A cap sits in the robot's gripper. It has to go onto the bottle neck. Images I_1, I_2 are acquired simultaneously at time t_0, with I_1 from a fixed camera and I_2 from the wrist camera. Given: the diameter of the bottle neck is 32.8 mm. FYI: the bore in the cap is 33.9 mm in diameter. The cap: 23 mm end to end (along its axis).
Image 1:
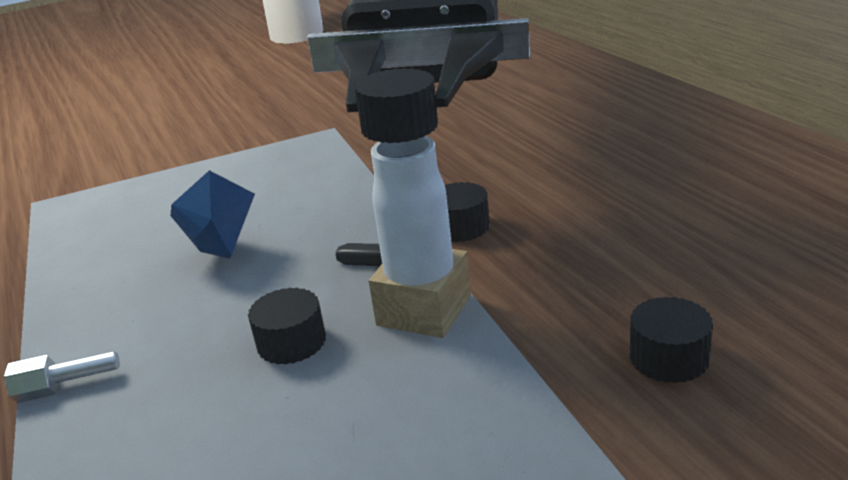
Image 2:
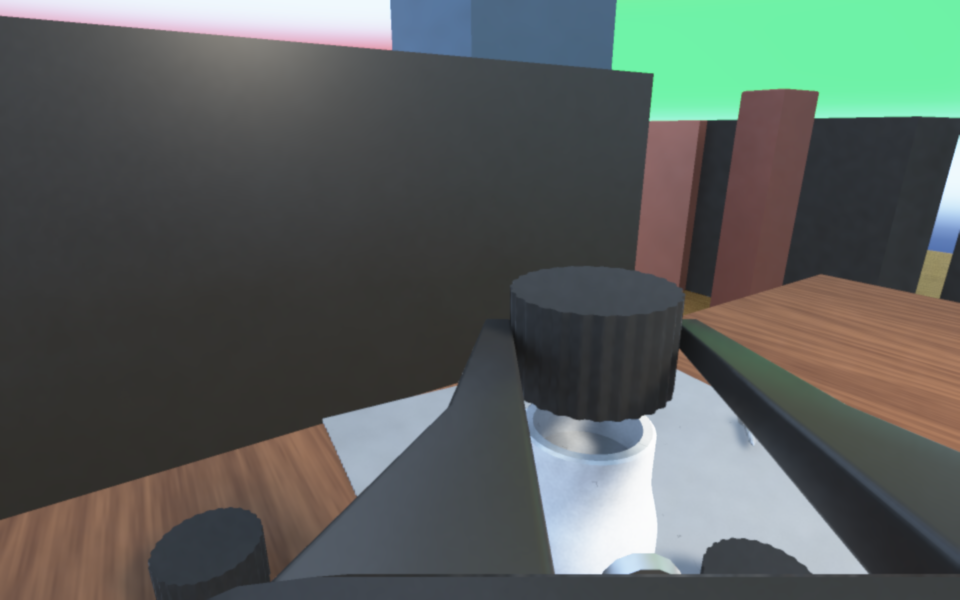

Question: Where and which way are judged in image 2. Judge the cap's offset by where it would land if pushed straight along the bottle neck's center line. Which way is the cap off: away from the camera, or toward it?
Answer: away

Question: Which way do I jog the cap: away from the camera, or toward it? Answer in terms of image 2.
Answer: toward
